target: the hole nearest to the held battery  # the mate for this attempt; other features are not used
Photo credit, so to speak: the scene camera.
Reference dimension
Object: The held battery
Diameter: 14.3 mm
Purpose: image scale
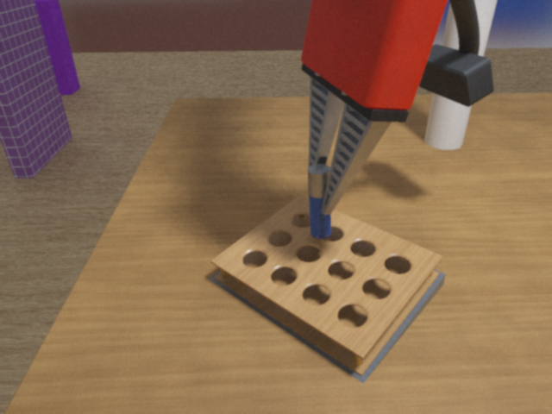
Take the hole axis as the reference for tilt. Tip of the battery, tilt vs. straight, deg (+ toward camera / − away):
4°
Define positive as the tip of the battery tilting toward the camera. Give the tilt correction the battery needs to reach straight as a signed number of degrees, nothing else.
-4
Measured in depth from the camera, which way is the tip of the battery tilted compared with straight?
Toward the camera
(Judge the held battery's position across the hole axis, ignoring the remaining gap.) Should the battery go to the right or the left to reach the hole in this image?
The right
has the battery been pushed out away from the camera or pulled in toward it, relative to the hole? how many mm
pulled in toward the camera, 3 mm
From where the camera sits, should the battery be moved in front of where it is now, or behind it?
behind
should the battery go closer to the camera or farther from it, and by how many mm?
farther from the camera, 3 mm
